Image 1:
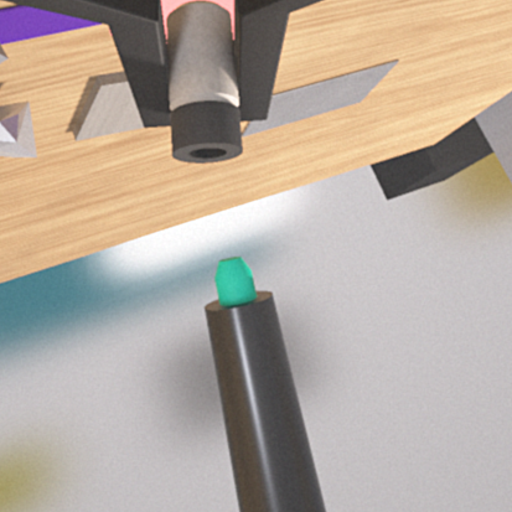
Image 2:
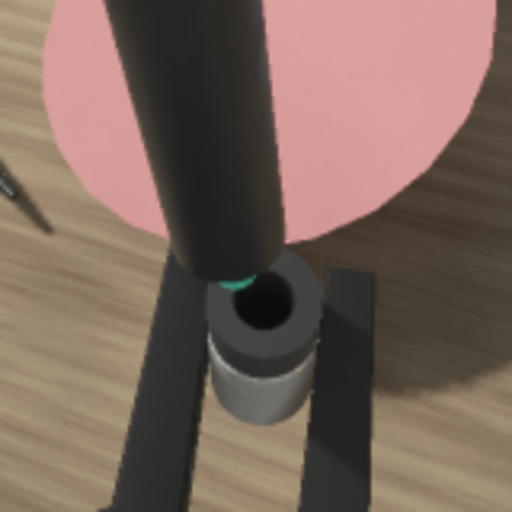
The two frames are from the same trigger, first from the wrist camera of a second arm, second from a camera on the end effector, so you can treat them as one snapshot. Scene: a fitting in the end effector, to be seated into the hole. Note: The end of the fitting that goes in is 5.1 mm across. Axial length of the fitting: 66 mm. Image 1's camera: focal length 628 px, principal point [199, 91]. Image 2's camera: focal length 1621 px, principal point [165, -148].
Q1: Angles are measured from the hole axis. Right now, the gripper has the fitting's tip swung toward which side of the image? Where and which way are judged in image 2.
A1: Right
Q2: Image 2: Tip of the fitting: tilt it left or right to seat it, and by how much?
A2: Left by 6.4°
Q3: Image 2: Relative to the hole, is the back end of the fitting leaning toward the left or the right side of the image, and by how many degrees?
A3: Toward the left side, 6.4 degrees
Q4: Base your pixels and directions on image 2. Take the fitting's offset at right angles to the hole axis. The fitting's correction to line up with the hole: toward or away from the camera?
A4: Away
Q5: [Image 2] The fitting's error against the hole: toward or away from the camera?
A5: Toward
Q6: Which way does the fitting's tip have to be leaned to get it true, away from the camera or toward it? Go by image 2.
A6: Away
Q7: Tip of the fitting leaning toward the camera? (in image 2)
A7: Yes
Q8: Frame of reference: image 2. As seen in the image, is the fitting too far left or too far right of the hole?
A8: Too far left
